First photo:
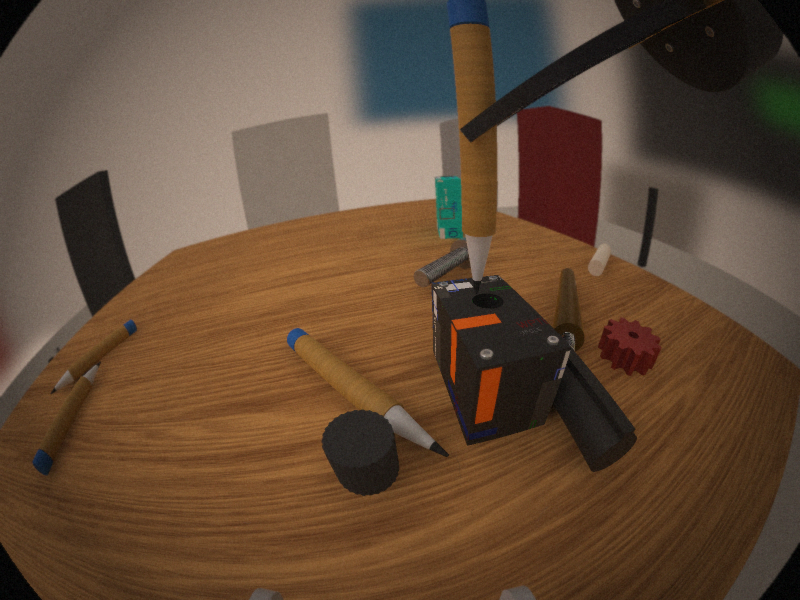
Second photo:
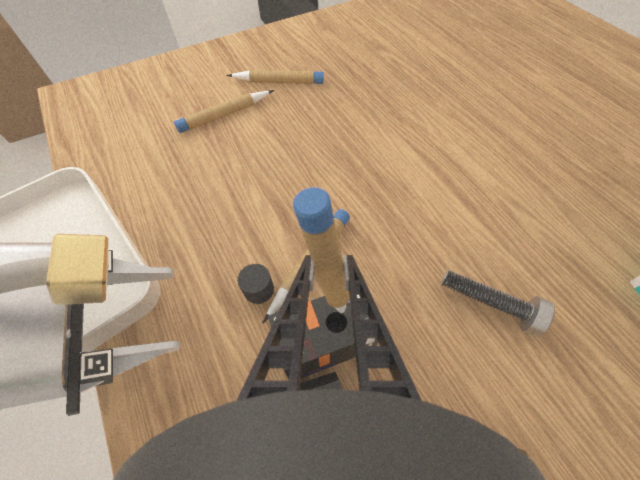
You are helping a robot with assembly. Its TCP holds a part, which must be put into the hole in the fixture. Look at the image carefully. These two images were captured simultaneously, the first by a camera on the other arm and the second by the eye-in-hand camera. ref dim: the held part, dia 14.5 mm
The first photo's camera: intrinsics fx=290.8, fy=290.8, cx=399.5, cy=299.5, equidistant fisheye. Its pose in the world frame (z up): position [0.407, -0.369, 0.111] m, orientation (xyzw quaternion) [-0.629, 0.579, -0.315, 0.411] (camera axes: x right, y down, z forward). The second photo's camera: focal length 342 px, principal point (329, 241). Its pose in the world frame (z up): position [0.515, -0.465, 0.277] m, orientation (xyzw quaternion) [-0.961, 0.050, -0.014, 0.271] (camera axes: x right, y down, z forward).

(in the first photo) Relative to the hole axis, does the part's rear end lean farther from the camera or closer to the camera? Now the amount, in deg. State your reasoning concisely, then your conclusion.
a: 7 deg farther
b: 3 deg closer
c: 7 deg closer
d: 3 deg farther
If it were straight, the part would be seen about 63° from end-on
It's seen about 56° from end-on
Its rear end leans 63 - 56 = 7° closer to the camera, so its bottom points farther from the camera
=> c
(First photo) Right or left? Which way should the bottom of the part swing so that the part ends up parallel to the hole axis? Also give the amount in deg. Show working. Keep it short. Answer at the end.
Bottom at (476, 293)
50 mm back along its center line: (479, 189)
If it were straight, that would be at (477, 187)
The difference has a component of 1.8 px right
At about 2.41 px/mm, that's 1.8 / 2.41 = 0.7 mm
Its rear end leans asin(0.7 / 50) = 1° that way, so its bottom points left
=> right, 1 deg
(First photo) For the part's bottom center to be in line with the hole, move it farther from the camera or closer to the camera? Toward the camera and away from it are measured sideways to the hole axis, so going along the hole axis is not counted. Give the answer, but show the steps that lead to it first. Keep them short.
The first photo: bottom at (476, 293), hole at (487, 300)
The second photo: bottom at (342, 313), hole at (336, 322)
Let g be the gap along the axis, d the offset away from the first photo's camera, and s the offset to the right in the first photo
s ≈ -5.7 mm
In the first photo it looks 3.2 mm out along the axis: 0.88 g + 0.47 d + 0.01 s = 3.2
In the second photo it looks 4.1 mm across the axis (right is positive): 1.0 d + 0.02 s = 4.1
Solving: g = 1.5 mm, d = 4.2 mm
=> closer
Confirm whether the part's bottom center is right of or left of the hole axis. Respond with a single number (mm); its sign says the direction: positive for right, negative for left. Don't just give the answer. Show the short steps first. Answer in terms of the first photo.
Bottom at (476, 293), hole at (487, 300)
Gap along the axis ≈ 1.5 mm
Pushed straight in, it lands at (476, 295)
Its miss has a component of 11.8 px left
Scale that way ≈ 2.08 px/mm
Offset = 11.8 / 2.08 = 5.7 mm
=> -5.7
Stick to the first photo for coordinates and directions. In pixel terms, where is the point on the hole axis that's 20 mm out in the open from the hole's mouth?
(490, 260)
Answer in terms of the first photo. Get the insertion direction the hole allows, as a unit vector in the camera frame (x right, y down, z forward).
[0.08, 0.88, 0.46]
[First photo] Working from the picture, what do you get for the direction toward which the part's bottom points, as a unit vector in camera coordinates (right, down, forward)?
[0.10, 0.82, 0.57]
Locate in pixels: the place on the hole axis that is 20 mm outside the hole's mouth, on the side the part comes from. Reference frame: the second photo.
(337, 312)
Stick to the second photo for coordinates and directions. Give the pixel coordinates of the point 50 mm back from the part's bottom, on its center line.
(334, 284)
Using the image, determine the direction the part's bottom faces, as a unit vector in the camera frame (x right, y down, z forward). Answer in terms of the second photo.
[0.13, 0.51, 0.85]
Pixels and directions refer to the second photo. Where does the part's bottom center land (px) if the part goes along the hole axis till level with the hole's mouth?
(342, 314)
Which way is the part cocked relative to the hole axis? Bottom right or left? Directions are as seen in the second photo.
right
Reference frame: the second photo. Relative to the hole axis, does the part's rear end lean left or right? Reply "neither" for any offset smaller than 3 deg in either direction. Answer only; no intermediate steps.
left
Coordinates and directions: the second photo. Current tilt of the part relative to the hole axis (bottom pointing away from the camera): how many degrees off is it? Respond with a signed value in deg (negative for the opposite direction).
+1
